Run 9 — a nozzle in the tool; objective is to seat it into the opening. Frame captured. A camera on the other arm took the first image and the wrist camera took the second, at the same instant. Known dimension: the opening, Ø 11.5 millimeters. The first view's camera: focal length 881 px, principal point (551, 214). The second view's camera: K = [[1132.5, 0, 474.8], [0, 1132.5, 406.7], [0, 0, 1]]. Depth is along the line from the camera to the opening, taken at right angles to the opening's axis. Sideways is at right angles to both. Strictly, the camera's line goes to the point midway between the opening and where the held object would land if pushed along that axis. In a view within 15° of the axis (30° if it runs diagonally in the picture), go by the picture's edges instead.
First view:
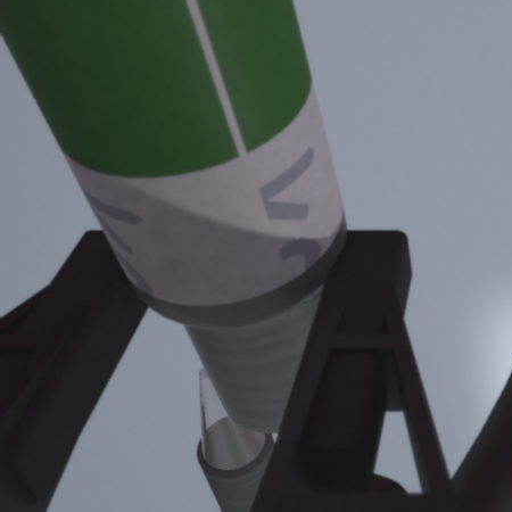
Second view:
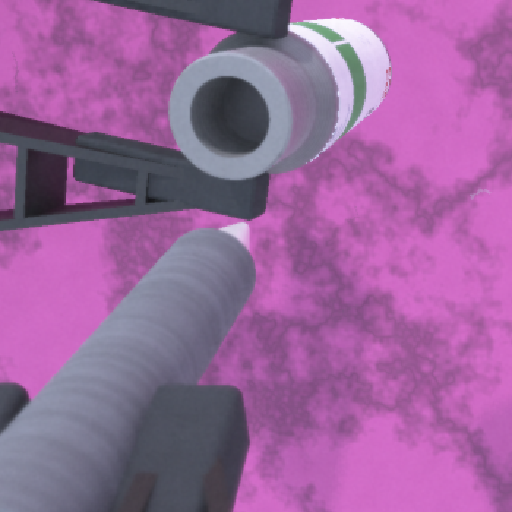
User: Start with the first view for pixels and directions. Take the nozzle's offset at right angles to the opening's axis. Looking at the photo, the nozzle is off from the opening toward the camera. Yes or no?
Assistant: No
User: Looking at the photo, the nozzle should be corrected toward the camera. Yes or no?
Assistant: Yes
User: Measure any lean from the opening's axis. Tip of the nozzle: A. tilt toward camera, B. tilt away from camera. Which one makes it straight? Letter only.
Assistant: B
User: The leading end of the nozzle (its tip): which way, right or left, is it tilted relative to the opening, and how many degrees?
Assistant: Right, 3°
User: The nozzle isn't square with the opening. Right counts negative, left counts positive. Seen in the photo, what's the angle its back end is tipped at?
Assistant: 3°
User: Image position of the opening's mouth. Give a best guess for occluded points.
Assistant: (290, 375)
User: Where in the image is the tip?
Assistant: (206, 372)
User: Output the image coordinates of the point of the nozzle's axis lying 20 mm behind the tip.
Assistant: (234, 445)
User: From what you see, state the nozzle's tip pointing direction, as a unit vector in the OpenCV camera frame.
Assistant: [0.06, -0.69, -0.72]
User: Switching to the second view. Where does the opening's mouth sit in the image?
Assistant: (229, 117)
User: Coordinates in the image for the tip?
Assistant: (242, 228)
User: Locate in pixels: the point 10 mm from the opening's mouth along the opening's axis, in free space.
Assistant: (212, 124)
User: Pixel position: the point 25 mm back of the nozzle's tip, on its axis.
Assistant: (202, 283)
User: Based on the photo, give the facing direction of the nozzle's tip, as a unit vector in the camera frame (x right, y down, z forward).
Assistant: [0.01, -0.41, 0.91]
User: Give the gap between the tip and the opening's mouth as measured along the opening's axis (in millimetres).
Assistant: 6
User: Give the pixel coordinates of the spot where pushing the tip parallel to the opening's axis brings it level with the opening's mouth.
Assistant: (251, 221)
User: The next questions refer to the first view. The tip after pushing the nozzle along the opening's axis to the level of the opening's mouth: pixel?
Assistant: (193, 346)
